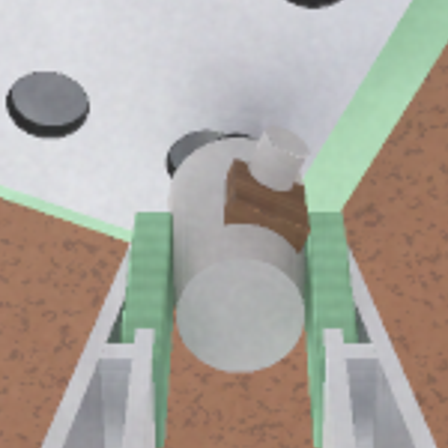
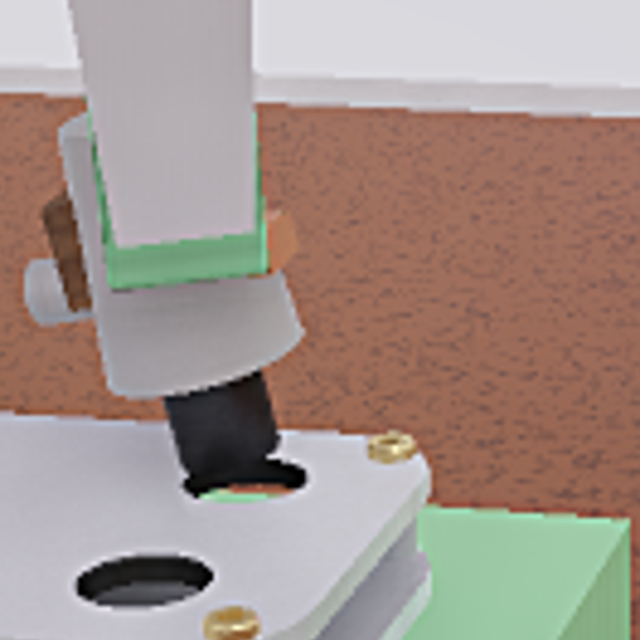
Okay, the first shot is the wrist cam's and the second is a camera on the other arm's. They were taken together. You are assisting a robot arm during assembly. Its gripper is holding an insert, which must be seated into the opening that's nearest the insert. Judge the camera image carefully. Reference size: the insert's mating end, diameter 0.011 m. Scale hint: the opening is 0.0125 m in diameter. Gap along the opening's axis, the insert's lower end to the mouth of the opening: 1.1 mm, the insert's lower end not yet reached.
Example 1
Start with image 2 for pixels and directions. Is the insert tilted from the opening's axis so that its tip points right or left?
right

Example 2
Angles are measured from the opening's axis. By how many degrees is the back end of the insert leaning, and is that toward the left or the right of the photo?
11.0°, toward the left.

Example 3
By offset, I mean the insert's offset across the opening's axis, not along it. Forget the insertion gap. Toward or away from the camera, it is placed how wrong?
Too far away from the camera
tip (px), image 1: (236, 163)
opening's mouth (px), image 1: (206, 163)
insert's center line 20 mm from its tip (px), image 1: (238, 236)
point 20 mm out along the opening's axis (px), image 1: (202, 258)
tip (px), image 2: (231, 455)
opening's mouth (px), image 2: (245, 480)
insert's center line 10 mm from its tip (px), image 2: (207, 366)
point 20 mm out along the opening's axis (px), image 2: (233, 291)
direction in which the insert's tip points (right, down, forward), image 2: [0.26, 0.87, 0.42]
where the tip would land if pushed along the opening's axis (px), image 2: (232, 465)
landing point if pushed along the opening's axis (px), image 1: (236, 158)

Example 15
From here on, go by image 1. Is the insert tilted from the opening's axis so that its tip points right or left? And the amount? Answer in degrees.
left, 0.8 deg

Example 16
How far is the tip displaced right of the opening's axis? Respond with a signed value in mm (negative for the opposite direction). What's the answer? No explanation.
5

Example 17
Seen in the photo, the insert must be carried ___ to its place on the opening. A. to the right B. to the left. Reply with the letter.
B
